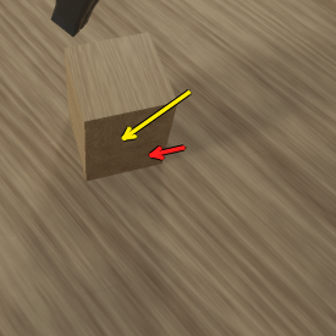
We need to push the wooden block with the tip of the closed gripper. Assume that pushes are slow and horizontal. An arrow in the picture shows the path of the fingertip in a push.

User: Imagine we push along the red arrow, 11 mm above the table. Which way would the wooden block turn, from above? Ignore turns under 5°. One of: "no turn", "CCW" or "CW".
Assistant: CW

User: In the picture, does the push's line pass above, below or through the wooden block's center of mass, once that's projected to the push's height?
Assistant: Below it

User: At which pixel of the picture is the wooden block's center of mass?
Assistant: [116, 109]

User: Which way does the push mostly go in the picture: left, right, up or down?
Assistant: left
